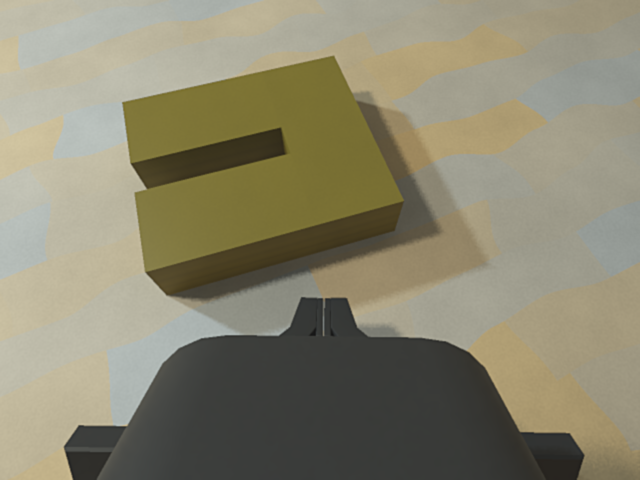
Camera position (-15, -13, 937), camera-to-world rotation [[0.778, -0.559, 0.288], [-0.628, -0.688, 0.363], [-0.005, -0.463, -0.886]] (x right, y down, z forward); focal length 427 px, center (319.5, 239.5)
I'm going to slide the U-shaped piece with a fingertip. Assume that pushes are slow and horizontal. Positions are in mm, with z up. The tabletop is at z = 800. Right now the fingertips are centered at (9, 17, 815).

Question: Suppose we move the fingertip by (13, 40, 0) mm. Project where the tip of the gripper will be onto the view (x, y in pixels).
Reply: (279, 204)

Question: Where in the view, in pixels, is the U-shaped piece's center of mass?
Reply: (262, 164)

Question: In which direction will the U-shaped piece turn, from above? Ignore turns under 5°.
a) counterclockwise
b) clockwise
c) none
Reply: c

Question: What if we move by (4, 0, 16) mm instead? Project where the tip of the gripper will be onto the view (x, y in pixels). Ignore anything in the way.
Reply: (334, 288)

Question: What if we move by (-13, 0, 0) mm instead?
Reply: (288, 342)
